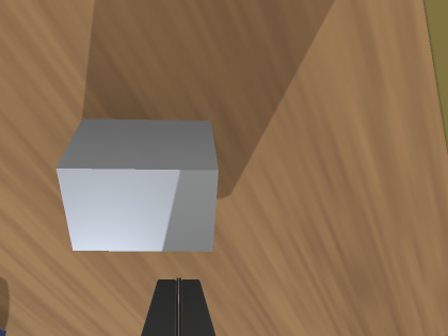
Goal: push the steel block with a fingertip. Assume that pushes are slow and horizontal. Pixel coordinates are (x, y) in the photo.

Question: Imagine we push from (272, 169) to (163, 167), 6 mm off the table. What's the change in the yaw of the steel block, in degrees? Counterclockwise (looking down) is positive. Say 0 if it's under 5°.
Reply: 0
